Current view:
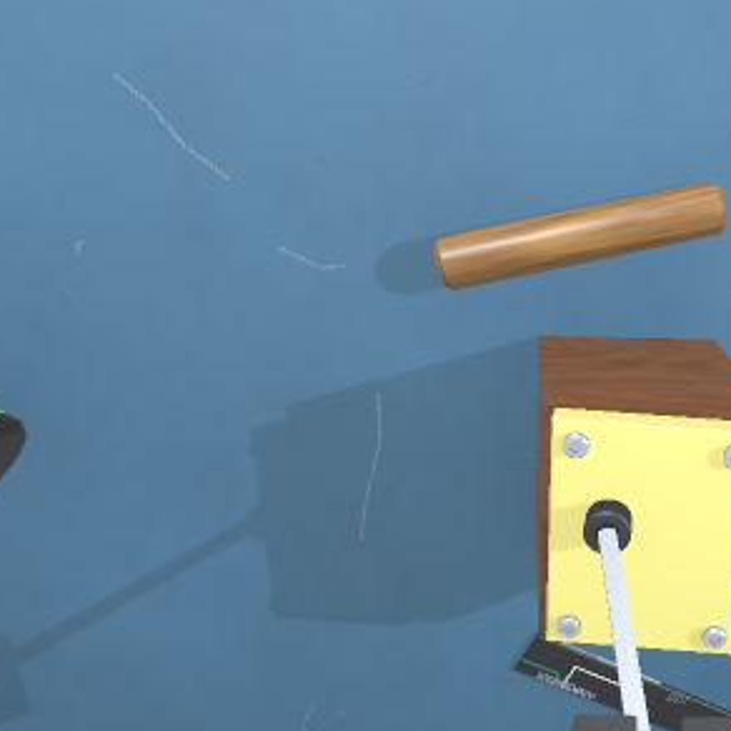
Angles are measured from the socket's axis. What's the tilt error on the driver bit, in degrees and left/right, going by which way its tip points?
14° left
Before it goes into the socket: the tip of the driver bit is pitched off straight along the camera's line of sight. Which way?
Toward the lens
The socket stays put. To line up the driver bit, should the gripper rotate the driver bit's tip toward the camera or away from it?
Rotate the tip 19° away from the camera.
